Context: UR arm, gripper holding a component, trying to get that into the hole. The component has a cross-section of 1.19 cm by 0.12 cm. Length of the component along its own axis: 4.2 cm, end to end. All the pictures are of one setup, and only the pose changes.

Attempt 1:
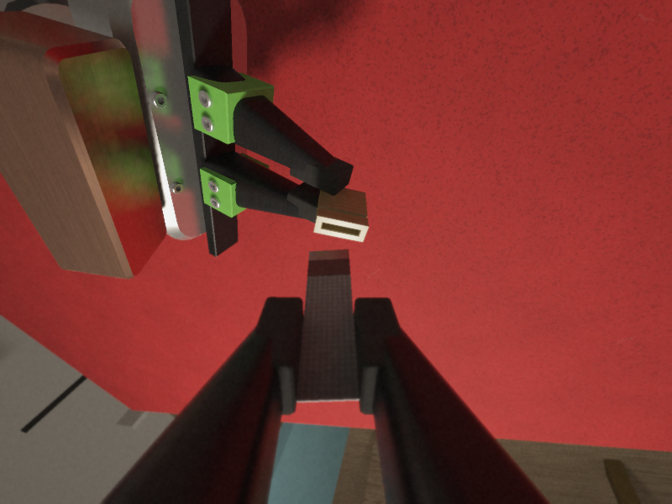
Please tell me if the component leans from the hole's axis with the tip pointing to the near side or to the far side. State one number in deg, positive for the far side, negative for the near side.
-1
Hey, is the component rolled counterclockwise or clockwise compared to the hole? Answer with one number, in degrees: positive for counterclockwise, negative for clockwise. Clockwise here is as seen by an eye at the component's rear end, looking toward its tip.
+17
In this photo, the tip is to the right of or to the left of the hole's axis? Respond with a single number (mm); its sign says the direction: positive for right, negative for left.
-3
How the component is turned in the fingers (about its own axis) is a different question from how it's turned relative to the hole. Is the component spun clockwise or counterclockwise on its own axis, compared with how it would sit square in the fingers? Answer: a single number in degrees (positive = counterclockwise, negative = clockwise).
+5
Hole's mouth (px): [340, 229]
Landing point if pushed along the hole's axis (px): [331, 226]
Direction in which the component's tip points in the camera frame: [-0.01, -0.70, 0.72]

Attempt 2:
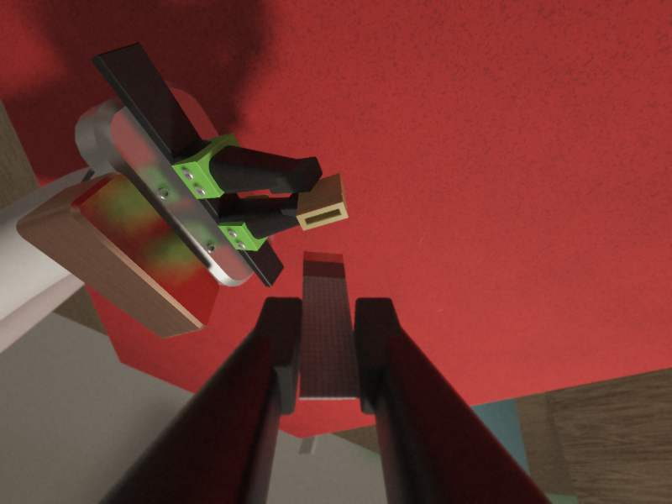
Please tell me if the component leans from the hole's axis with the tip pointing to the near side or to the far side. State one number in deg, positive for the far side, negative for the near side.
+1
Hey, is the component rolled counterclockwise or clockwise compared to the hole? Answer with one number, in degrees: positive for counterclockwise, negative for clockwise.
-27
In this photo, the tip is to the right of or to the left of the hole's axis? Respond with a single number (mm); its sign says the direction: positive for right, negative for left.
0
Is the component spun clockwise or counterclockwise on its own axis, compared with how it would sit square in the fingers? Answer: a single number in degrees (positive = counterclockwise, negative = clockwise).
-8
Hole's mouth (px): [322, 216]
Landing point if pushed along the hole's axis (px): [322, 216]
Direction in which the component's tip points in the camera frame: [-0.07, -0.66, 0.75]

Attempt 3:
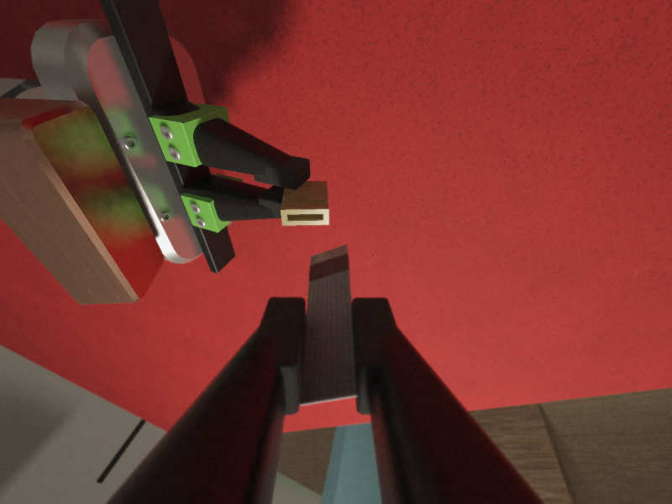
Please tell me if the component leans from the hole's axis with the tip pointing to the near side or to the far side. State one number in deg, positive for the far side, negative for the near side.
-2
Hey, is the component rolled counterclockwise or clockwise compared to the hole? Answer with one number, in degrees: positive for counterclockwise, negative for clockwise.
+25
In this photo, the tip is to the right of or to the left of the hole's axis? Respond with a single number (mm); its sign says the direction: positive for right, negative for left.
+8
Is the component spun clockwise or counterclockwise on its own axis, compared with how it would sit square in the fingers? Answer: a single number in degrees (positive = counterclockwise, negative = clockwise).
+25
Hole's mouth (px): [305, 217]
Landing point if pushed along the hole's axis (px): [326, 210]
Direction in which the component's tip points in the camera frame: [-0.01, -0.70, 0.72]

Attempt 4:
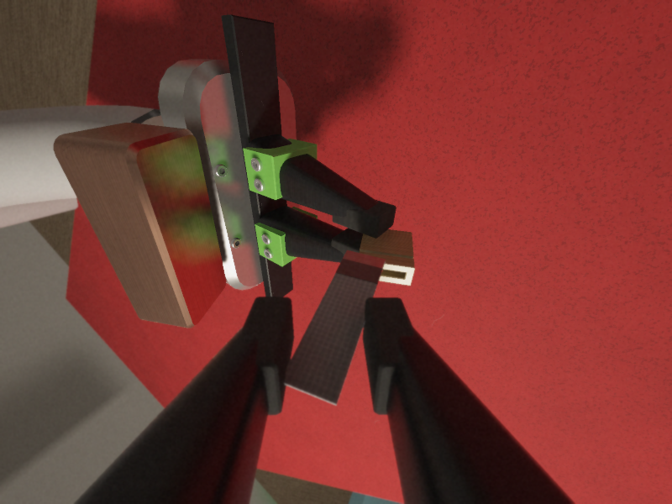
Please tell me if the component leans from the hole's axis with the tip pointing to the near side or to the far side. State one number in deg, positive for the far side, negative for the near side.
-8
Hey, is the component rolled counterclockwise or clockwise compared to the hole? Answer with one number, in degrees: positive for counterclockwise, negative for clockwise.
0
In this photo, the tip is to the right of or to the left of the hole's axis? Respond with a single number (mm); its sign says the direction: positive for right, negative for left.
-6
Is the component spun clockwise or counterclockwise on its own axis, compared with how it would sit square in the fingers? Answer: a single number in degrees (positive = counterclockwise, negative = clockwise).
+1
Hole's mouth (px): [384, 272]
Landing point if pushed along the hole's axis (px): [366, 253]
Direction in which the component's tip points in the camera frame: [0.35, -0.64, 0.69]

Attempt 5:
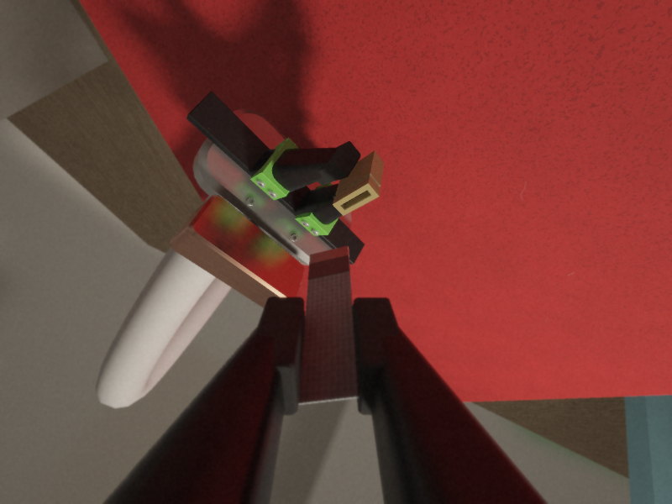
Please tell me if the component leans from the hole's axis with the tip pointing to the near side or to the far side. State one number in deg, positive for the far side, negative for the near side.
+9
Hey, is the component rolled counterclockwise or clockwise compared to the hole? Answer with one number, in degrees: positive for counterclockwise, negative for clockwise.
-24
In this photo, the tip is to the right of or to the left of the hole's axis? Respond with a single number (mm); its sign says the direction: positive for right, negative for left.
-4
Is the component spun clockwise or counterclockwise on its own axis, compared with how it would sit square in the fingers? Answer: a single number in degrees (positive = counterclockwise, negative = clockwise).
+18
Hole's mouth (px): [354, 200]
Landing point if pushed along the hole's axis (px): [345, 190]
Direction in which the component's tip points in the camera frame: [-0.01, -0.70, 0.72]

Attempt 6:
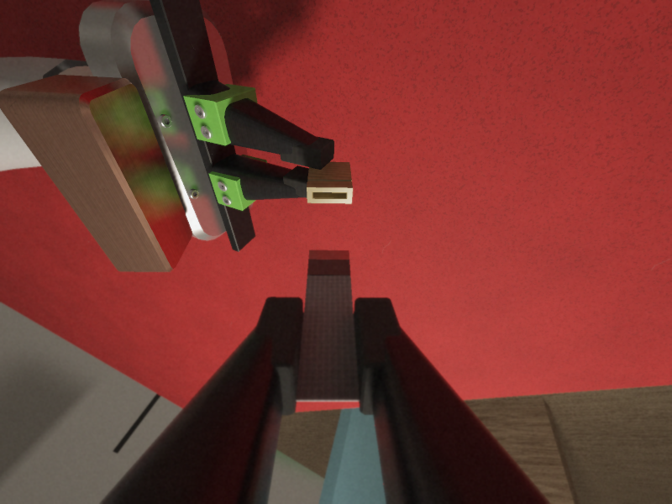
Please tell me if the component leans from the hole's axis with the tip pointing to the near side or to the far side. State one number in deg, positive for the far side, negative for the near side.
0
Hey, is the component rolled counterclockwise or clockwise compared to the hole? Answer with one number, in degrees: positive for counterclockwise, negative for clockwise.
0
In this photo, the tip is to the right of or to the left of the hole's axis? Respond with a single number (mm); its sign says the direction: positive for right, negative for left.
0
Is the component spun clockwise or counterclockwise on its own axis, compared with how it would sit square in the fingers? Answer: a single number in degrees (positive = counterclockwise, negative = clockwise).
0
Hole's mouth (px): [329, 195]
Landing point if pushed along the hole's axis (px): [329, 195]
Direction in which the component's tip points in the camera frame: [-0.01, -0.70, 0.72]

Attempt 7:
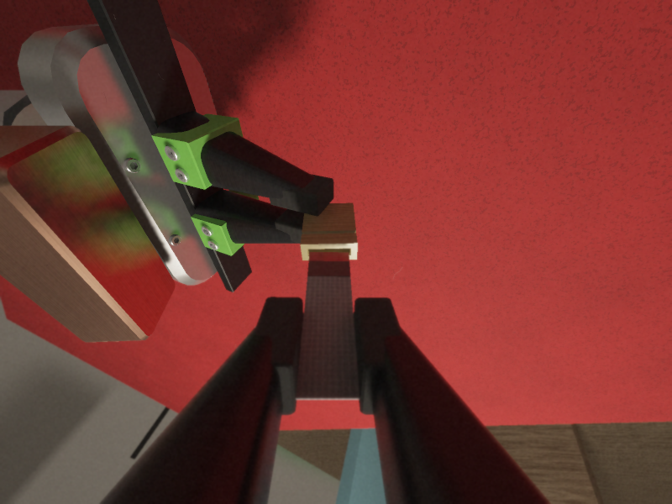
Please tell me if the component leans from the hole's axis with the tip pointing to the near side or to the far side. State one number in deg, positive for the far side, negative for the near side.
+2
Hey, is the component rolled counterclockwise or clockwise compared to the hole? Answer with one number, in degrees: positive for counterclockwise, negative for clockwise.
-2
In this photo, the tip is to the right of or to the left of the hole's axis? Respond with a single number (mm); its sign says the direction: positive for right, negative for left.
0
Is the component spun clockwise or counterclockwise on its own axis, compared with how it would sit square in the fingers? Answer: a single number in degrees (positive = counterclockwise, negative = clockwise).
0
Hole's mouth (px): [329, 252]
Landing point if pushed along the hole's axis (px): [329, 248]
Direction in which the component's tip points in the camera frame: [-0.01, -0.67, 0.74]

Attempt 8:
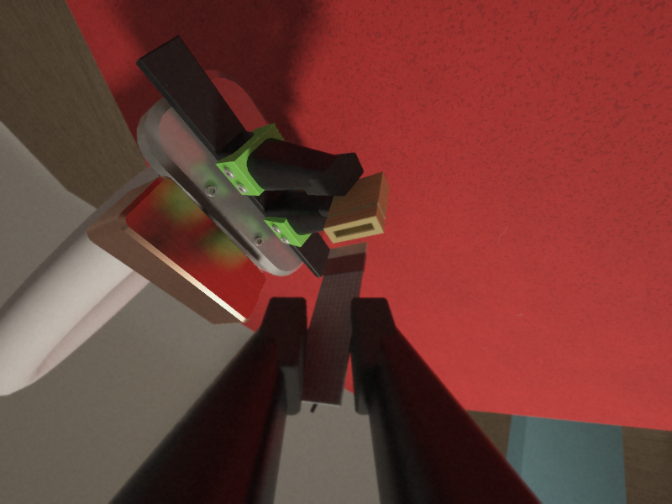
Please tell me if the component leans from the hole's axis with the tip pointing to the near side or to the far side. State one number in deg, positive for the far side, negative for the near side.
0
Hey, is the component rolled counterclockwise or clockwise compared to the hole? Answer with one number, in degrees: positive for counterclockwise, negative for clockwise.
0
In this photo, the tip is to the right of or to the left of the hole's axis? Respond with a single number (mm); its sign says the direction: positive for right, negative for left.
0
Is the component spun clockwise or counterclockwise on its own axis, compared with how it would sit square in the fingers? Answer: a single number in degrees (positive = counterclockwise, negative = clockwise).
+29
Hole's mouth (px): [352, 230]
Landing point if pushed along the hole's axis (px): [352, 230]
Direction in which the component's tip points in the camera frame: [0.20, -0.76, 0.62]
